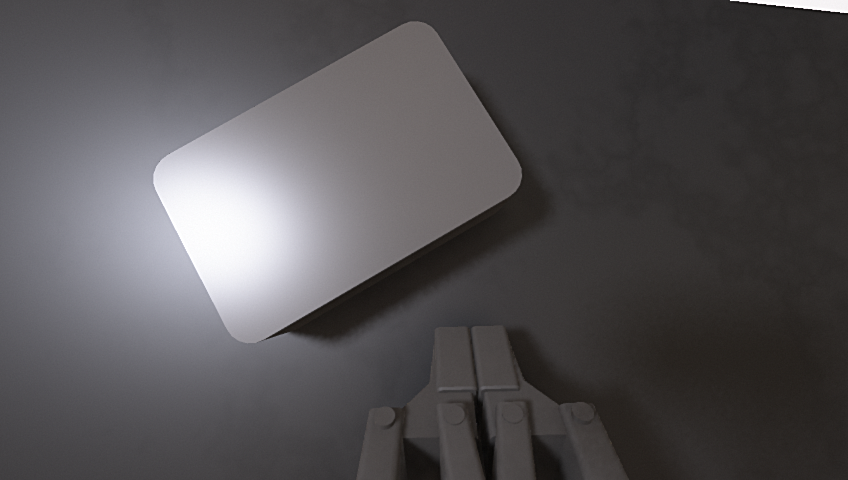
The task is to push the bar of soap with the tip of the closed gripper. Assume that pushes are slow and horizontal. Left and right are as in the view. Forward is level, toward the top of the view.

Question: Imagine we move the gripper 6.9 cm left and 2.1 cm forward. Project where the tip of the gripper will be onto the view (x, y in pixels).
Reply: (237, 280)

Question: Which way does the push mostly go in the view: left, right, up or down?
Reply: left

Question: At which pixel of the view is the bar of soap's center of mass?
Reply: (346, 187)

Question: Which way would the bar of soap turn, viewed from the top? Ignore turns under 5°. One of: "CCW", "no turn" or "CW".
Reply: CW
